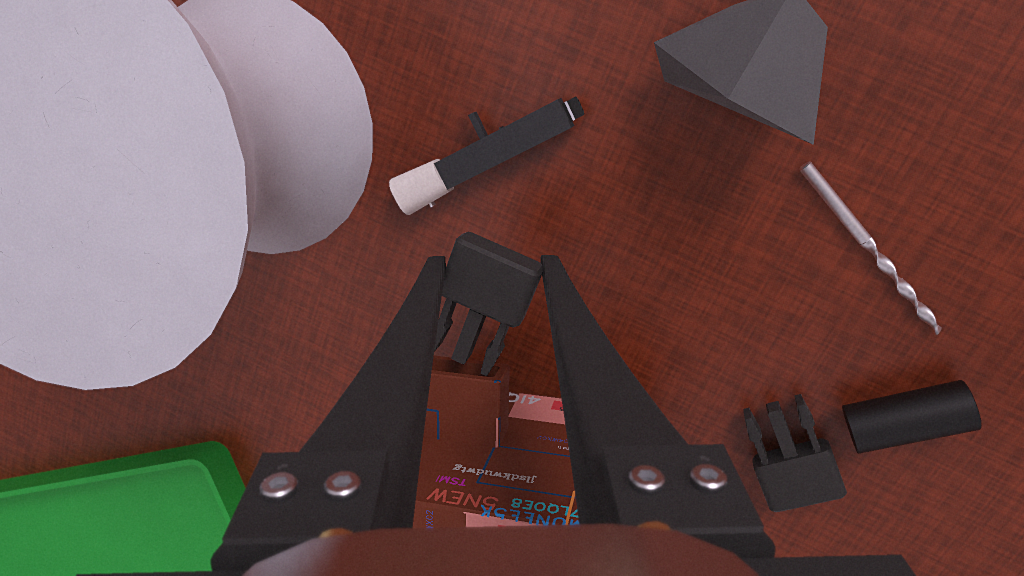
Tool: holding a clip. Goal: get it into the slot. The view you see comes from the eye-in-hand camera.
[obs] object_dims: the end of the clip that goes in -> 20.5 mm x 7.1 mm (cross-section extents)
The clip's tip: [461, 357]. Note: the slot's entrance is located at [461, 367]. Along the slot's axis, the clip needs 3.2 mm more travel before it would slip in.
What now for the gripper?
Swing the clip's tail end 18 deg to the left and 6 deg further from the camera, pivoting on its tip. Then push it straight in.
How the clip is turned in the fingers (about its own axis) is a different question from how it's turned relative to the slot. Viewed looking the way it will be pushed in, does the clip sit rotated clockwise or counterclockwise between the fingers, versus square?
clockwise
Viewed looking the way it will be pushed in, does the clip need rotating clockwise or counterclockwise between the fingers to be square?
counterclockwise
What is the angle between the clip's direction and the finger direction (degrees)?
90
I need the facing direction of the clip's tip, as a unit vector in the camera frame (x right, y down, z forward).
[-0.34, 0.86, 0.37]
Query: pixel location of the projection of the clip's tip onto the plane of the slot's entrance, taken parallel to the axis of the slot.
[461, 367]
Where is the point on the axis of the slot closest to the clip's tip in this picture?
[461, 357]
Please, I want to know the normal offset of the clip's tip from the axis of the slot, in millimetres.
0.2
